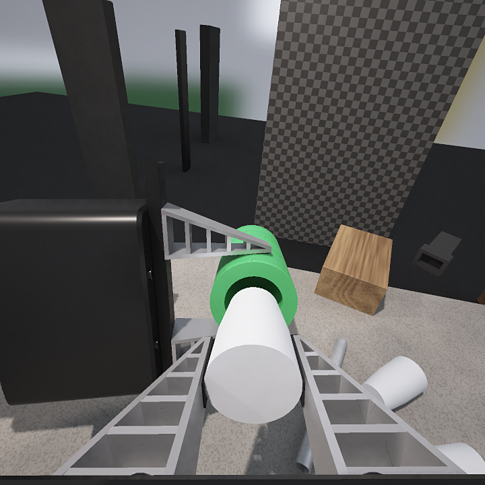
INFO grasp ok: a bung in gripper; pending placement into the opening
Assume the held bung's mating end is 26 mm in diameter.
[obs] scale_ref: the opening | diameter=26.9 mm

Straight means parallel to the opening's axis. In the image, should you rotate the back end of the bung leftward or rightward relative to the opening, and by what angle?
Rightward, 1.5°
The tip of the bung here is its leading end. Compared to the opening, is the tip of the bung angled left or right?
Right.
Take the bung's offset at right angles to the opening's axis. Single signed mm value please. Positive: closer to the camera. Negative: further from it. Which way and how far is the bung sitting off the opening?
2.1
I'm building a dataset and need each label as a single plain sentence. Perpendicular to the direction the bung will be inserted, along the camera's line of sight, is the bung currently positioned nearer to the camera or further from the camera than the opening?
It is positioned nearer to the camera.
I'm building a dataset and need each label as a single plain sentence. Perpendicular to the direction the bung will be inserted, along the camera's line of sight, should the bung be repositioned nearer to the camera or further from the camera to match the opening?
It should be repositioned further from the camera.
